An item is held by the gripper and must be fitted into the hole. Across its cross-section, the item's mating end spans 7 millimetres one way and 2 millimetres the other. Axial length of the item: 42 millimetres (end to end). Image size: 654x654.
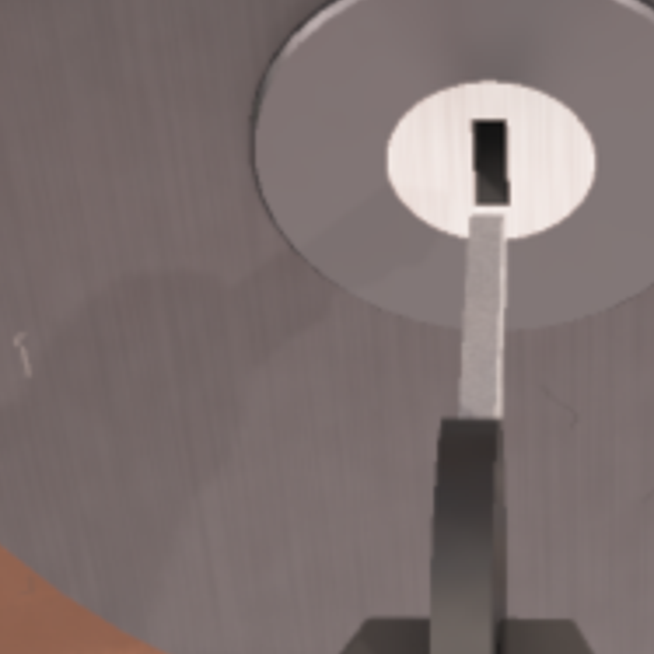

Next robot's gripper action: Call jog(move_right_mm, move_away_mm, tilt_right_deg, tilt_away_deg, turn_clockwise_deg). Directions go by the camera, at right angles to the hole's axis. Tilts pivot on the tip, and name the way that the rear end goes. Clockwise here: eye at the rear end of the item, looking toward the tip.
jog(0.0, 0.0, 0, 0, 0)

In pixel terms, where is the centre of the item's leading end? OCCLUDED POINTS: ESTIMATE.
[489, 226]

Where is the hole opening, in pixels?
[490, 162]

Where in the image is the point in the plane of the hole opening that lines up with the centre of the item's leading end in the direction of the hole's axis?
[491, 162]

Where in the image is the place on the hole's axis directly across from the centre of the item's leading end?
[488, 226]

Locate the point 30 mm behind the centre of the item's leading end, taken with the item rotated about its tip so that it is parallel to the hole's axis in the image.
[475, 608]
